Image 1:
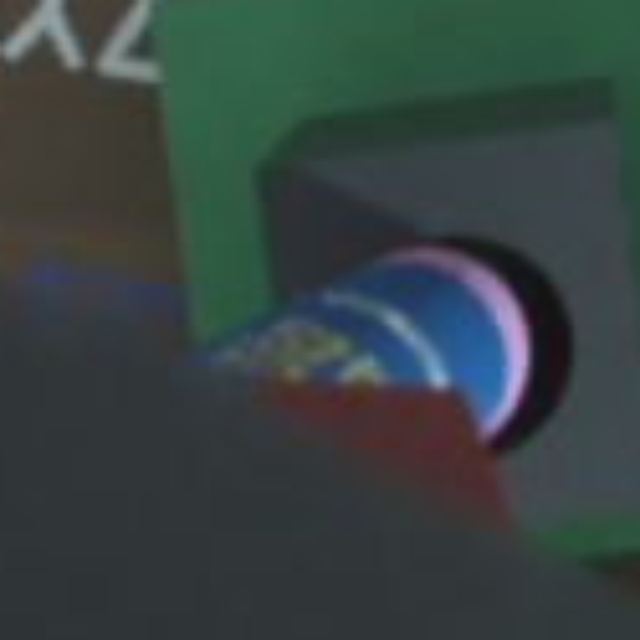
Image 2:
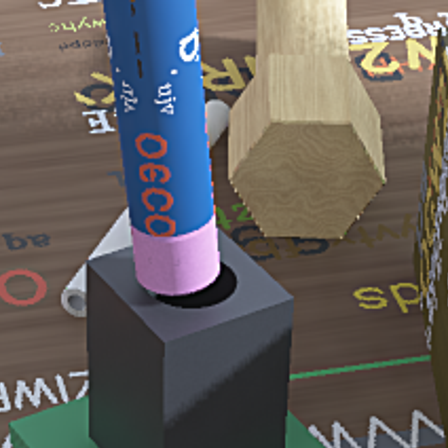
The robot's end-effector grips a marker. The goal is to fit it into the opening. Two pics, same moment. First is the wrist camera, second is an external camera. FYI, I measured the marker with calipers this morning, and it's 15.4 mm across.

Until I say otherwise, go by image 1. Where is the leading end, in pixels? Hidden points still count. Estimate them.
(427, 350)
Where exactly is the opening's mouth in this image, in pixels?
(460, 349)
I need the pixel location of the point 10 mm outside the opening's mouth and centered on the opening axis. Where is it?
(455, 370)
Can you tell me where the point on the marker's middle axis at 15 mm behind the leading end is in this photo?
(399, 370)
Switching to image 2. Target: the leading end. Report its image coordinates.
(178, 275)
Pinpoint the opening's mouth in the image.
(190, 281)
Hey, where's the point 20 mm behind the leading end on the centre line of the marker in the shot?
(168, 180)
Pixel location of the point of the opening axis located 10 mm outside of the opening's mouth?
(191, 235)
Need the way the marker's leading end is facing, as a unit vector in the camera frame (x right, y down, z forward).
[0.09, 0.76, 0.64]
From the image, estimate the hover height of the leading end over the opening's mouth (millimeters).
1.9
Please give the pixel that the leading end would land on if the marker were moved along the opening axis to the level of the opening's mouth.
(178, 283)
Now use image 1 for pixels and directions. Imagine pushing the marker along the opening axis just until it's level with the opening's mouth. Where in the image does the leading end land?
(428, 346)
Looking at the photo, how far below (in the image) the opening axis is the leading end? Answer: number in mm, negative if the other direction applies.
-0.2
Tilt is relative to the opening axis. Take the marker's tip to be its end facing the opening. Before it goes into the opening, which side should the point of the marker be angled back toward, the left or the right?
It should be angled back toward the left.
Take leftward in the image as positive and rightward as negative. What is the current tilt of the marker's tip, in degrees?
-5°
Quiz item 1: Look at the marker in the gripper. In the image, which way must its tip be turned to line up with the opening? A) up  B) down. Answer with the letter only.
A
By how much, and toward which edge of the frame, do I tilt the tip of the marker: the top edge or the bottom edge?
4° toward the top edge
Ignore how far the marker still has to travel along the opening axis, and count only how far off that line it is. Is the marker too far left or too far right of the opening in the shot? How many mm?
Left, 2.4 mm
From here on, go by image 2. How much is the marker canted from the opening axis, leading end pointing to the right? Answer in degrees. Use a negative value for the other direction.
6
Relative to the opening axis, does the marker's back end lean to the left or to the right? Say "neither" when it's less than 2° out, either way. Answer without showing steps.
Left
